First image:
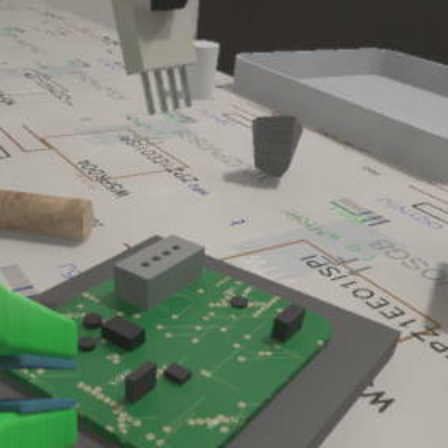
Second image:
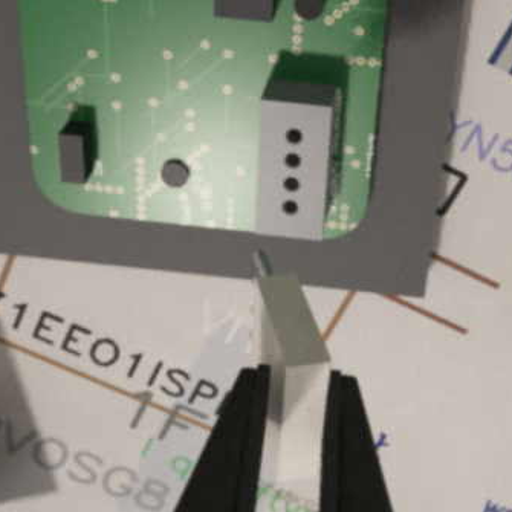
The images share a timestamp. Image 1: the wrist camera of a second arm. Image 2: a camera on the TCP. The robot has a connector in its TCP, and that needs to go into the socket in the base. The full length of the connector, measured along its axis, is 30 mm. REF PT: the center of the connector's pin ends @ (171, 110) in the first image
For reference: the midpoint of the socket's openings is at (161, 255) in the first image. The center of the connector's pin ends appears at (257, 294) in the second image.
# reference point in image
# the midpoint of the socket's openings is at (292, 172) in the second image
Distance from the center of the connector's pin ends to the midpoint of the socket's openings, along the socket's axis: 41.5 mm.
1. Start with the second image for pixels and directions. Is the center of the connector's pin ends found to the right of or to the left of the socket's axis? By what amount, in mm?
0.1 mm left
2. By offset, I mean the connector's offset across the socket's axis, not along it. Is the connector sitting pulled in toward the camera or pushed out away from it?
Pushed out away from the camera, 1.1 mm.
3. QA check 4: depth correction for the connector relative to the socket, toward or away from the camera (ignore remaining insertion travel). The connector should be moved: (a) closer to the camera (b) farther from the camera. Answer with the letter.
a
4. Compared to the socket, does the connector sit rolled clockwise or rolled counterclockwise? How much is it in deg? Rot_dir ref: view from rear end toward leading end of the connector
1 deg clockwise
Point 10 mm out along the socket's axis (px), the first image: (162, 224)
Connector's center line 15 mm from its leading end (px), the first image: (158, 46)
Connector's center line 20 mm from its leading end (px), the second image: (286, 375)
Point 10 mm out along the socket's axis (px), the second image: (285, 196)
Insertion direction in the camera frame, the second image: [0.05, -0.50, 0.86]
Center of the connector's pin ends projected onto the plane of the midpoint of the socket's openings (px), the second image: (290, 177)
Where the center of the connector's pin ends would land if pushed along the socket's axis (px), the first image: (164, 254)
